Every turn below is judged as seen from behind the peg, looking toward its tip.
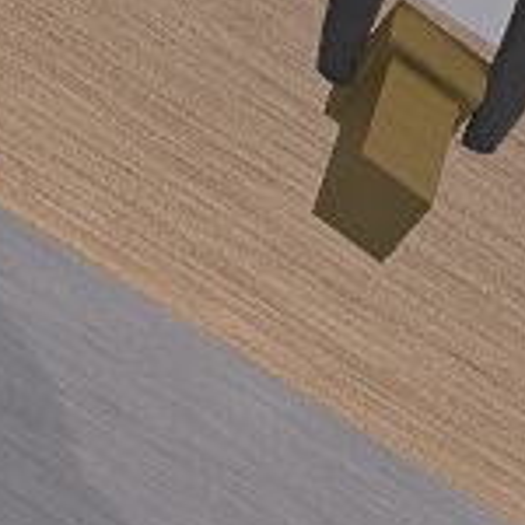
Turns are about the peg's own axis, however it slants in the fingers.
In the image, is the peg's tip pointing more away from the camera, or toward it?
Toward
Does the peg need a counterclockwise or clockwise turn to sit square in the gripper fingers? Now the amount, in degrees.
12 degrees clockwise
